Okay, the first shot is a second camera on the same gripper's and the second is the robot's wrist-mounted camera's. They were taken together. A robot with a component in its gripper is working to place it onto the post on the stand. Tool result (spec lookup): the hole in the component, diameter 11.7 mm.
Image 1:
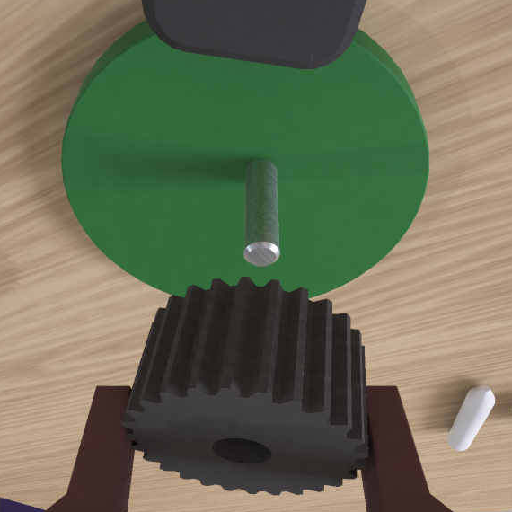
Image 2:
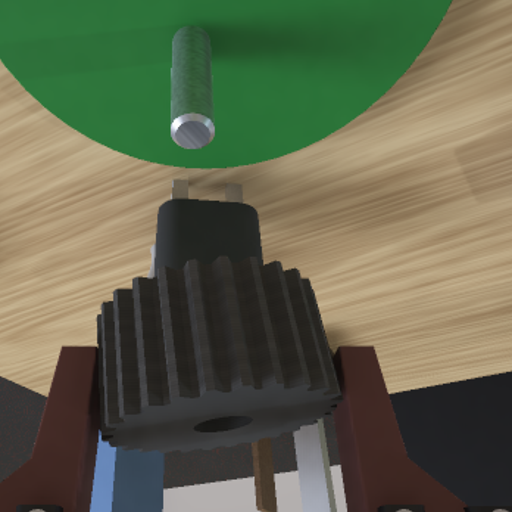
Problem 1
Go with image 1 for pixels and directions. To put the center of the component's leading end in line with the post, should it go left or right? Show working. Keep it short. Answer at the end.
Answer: Leading end at (255,350), post at (261,257)
Gap along the axis ≈ 41.0 mm
Pushed straight on, it lands at (255,220)
Its miss has a component of 5.8 px left
Scale that way ≈ 3.53 px/mm
Offset = 5.8 / 3.53 = 1.6 mm
So: Right
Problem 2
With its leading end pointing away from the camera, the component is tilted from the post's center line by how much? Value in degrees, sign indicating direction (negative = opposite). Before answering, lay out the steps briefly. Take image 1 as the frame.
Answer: Leading end at (255,350)
20 mm back along its center line: (244,432)
If it were straight, that would be at (255,436)
The difference has a component of 2.9 px towards the camera
At about 1.82 px/mm, that's 2.9 / 1.82 = 1.6 mm
Its rear end leans asin(1.6 / 20) = 5° that way, so its leading end points away from the camera
So: 5
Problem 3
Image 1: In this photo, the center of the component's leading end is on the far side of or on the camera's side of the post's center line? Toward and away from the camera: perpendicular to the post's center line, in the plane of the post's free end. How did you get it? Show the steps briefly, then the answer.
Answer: Image 1: leading end at (255,350), post at (261,257)
Image 2: leading end at (206,314), post at (192,135)
Let g be the gap along the axis, d the offset away from image 1's camera, and s the offset to the right in image 1
s ≈ -1.7 mm
In image 1 it looks 20.7 mm out along the axis: 0.75 g + 0.66 d + 0.01 s = 20.7
In image 2 it looks 37.7 mm out along the axis: 0.64 g - 0.77 d + 0.04 s = 37.7
Solving: g = 40.9 mm, d = -15.1 mm
So: Camera's side
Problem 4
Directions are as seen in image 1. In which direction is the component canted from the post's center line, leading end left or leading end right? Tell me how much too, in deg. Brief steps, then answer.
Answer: Leading end at (255,350)
20 mm back along its center line: (244,432)
If it were straight, that would be at (255,436)
The difference has a component of 10.9 px left
At about 5.01 px/mm, that's 10.9 / 5.01 = 2.2 mm
Its rear end leans asin(2.2 / 20) = 6° that way, so its leading end points right
So: 6° right
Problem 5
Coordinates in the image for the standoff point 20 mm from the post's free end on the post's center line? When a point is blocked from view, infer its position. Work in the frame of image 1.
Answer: (262,312)
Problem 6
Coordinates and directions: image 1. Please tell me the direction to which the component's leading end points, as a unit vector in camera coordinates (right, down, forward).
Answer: [0.14, -0.78, 0.61]
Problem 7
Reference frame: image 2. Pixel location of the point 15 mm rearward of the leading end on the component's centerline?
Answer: (216,380)
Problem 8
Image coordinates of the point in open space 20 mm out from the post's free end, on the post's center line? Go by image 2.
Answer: (193,197)
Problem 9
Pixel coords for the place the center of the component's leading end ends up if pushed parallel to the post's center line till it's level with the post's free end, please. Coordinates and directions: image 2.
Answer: (202,180)
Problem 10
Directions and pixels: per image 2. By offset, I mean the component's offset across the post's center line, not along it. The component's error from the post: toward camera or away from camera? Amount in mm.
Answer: Away from camera, 14.9 mm.
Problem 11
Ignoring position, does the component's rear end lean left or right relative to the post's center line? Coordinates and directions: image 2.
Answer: Right
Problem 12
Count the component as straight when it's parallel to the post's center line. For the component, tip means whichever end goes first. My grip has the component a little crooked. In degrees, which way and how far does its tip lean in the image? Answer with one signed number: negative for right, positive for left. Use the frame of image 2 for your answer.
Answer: 6°
